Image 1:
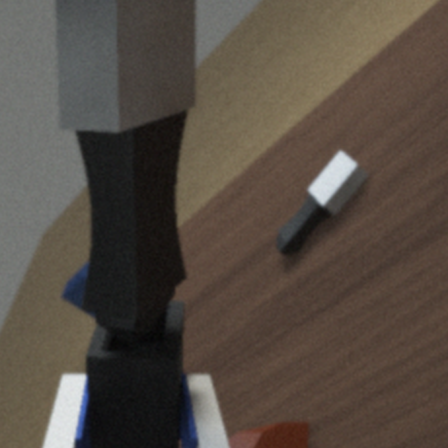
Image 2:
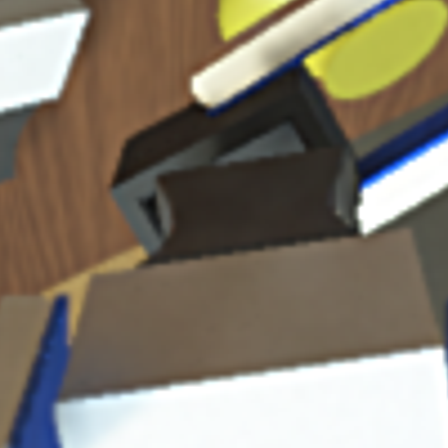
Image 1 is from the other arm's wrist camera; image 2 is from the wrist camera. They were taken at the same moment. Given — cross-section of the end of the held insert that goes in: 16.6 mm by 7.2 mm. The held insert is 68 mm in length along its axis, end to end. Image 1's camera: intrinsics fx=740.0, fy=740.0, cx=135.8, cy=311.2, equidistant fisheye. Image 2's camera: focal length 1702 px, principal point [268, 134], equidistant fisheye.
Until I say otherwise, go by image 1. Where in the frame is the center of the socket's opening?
[138, 326]
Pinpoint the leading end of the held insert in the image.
[137, 332]
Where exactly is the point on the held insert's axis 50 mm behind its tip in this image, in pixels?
[132, 40]
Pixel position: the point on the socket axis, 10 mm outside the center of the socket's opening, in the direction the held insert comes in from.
[137, 274]
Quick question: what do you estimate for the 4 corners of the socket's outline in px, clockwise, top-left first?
[118, 305], [167, 306], [161, 350], [105, 349]
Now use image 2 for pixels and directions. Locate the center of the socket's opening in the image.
[237, 197]
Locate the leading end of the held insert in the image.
[259, 186]
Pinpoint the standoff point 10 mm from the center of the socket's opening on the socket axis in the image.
[235, 224]
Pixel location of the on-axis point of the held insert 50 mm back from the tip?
[257, 350]
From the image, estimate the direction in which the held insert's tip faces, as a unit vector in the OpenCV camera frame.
[0.00, -0.25, 0.97]
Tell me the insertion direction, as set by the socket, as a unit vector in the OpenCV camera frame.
[0.00, -0.25, 0.97]
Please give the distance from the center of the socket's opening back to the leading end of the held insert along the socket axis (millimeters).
0.2 mm
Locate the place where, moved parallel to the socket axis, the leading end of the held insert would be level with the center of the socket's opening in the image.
[259, 185]
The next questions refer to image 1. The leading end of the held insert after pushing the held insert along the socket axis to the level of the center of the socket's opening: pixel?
[137, 333]
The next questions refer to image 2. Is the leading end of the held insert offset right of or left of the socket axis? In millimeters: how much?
right, 2.5 mm
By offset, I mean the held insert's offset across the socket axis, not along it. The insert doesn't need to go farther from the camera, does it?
Yes, it does.
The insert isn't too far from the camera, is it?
No, it isn't.
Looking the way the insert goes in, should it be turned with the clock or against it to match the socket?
Against it
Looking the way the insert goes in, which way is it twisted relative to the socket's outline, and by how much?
Clockwise, 20.2°
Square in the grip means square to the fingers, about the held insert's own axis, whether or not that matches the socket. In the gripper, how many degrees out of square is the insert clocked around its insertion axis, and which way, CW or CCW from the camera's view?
9.4° CCW
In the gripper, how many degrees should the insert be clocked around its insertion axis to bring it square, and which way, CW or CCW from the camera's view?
9.4° CW
